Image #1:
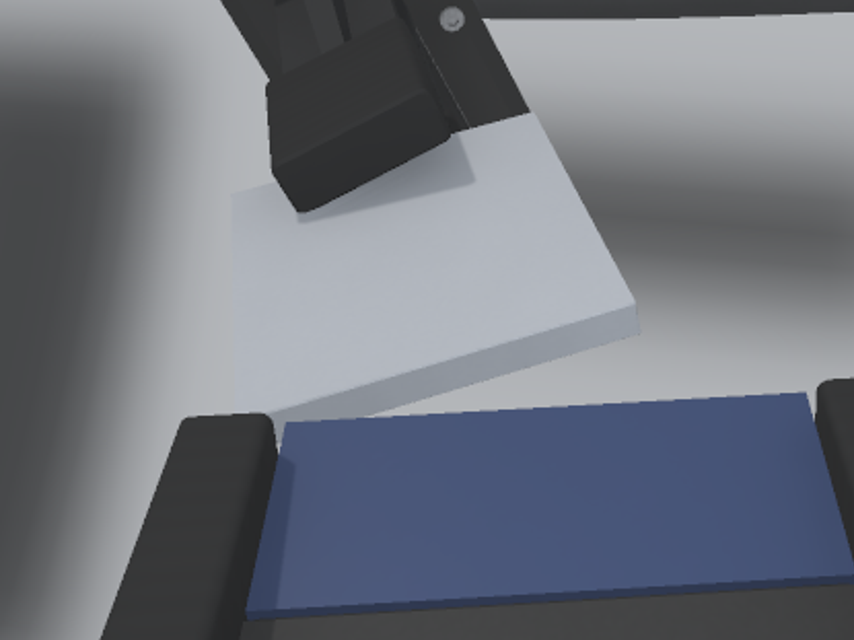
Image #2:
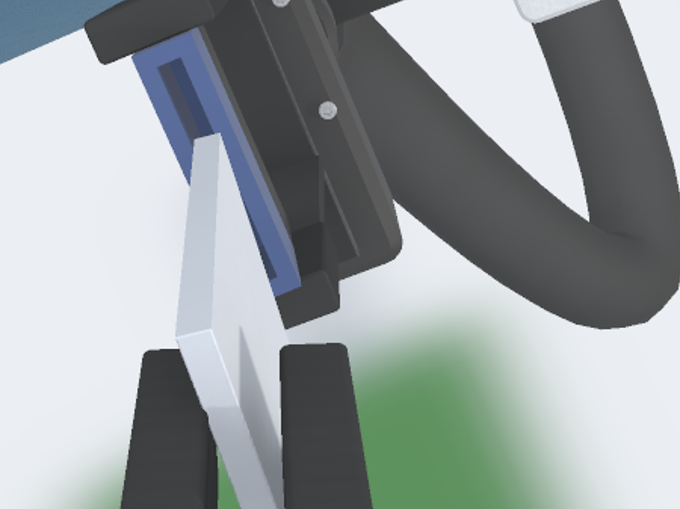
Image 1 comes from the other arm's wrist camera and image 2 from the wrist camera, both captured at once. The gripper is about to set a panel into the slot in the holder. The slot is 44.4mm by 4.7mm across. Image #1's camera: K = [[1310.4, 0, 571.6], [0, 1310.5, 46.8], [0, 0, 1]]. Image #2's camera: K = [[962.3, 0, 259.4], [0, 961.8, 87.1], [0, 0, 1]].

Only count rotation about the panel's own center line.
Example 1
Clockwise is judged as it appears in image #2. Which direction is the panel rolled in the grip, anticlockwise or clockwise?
anticlockwise
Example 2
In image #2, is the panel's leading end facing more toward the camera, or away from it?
away
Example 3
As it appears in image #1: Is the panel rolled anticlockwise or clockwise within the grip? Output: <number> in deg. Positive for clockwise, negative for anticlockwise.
+14
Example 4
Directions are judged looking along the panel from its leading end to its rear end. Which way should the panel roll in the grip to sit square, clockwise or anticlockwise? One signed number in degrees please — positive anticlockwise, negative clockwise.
+14
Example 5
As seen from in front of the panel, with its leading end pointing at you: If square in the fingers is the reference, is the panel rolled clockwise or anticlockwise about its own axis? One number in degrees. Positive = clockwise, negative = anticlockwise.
+14
